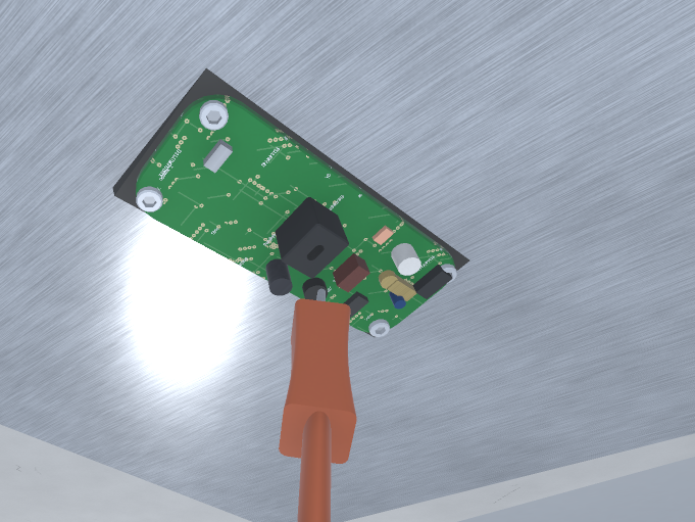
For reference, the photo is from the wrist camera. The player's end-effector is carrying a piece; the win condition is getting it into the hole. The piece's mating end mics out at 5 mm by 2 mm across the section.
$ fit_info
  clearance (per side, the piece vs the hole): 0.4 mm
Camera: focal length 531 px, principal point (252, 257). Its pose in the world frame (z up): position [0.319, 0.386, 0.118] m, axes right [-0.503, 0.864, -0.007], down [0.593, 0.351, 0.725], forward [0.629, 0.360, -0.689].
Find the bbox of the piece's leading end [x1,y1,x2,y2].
[317, 288, 324, 303]
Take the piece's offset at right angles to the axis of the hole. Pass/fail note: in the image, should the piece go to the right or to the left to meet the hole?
To the right
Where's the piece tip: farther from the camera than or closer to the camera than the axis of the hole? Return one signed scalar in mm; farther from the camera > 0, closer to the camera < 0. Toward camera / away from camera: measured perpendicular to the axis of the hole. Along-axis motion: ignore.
+1.1
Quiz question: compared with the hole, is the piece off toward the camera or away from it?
Away from it
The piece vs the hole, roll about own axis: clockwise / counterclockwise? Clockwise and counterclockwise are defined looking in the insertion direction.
counterclockwise
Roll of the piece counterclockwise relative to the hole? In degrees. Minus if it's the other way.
+35
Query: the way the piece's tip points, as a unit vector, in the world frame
[0.20, 0.26, -0.95]
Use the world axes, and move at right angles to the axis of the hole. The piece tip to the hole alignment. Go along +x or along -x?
-x
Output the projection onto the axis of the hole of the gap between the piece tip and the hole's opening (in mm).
15.0 mm
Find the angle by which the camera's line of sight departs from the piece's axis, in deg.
33°
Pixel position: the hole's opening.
(315, 252)
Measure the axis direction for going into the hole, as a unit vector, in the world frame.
[0.17, -0.03, -0.99]
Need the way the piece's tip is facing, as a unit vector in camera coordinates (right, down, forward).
[0.13, -0.48, 0.87]
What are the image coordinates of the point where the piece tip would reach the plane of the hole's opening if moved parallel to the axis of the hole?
(309, 257)
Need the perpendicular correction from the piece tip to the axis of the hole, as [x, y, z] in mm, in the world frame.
[-2.1, 0.4, -0.4]
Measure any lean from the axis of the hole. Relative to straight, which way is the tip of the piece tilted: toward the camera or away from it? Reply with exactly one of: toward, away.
away
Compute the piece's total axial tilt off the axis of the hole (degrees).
17°
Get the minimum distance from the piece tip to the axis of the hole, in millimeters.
2.1 mm
